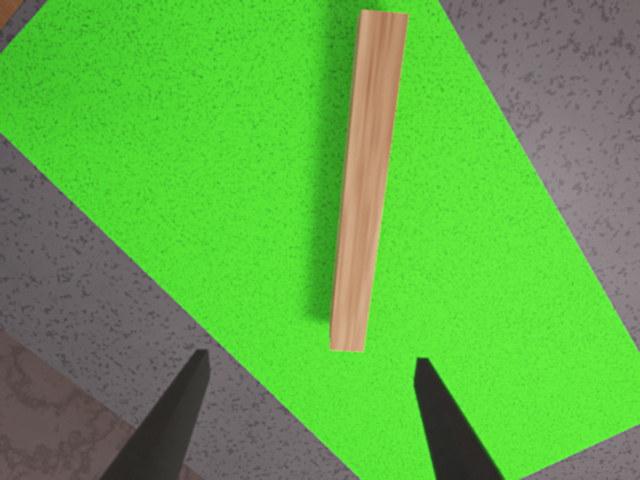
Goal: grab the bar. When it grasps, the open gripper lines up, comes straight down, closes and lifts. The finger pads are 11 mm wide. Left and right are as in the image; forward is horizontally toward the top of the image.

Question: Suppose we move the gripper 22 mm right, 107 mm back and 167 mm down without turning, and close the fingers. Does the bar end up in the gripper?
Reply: Yes.

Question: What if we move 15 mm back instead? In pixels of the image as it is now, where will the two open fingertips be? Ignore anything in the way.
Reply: (214, 401) and (409, 408)

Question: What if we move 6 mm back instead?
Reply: (211, 377) and (412, 384)
